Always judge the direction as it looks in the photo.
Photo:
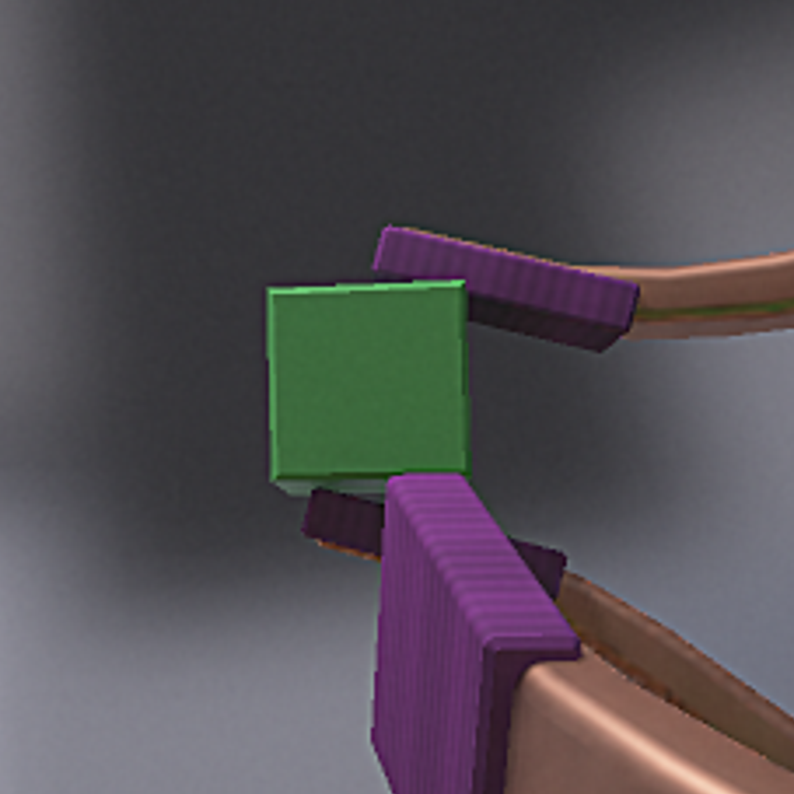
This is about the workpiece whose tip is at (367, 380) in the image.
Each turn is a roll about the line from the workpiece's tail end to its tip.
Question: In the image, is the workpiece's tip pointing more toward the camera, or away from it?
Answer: toward
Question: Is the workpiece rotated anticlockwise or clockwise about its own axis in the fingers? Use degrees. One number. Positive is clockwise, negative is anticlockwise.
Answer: -16
